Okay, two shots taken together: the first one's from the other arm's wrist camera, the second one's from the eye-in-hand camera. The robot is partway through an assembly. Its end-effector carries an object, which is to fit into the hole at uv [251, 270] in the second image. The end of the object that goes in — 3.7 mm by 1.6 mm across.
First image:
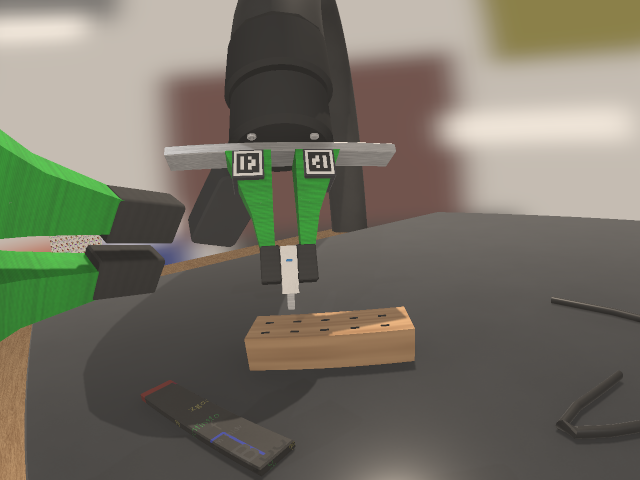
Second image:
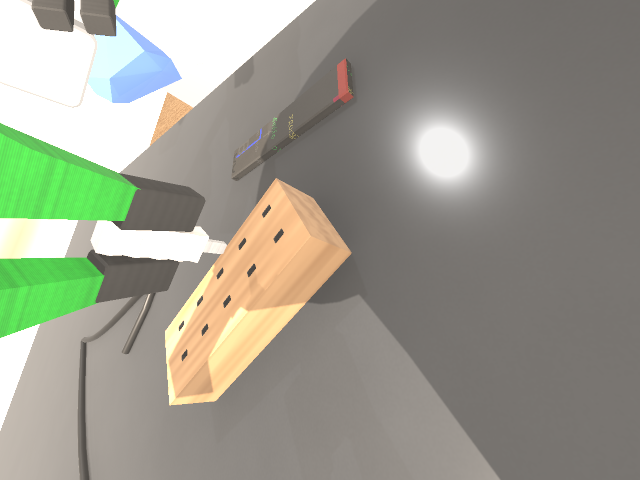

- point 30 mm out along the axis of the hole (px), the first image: (291, 267)
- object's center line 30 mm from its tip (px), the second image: (110, 232)
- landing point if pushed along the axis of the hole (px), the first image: (293, 325)

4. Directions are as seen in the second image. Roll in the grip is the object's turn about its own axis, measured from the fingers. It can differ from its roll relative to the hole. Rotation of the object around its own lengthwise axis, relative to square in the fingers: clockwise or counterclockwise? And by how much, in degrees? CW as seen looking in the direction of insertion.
Unclear from this view: probably between 21° clockwise and 17° counterclockwise. I'd look again from closer, or from another side.
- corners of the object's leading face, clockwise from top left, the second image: (225, 242), (227, 244), (223, 253), (221, 251)

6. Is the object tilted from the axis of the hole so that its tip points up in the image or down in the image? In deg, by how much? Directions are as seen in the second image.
up, 8°

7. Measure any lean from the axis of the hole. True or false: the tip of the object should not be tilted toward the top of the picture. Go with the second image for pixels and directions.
True
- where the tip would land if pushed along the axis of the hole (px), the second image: (249, 255)
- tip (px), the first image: (291, 309)

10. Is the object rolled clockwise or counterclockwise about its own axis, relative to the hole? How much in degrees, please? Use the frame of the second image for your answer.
Can't tell exactly from this view: somewhere between 3° counterclockwise and 41° counterclockwise. A closer look or another angle would help.

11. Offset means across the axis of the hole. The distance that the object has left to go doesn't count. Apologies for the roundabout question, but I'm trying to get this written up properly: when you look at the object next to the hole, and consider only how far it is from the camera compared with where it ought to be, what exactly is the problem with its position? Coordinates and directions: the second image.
It's too far from the camera

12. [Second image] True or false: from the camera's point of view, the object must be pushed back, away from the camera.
False
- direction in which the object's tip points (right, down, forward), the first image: [0.06, 1.00, -0.02]

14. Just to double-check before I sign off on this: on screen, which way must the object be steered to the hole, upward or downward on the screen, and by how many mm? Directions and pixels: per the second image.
Downward, 4.4 mm

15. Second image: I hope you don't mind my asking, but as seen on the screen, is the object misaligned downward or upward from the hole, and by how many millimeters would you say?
Upward, 4.4 mm
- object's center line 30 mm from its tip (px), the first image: (288, 250)

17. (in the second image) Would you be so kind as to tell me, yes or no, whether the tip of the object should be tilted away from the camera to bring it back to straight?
No

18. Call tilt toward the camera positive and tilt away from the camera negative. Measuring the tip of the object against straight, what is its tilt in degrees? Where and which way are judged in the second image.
-9°
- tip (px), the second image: (224, 248)
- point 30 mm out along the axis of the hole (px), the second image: (150, 244)
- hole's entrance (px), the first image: (297, 321)
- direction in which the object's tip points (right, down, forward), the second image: [0.60, 0.14, 0.79]
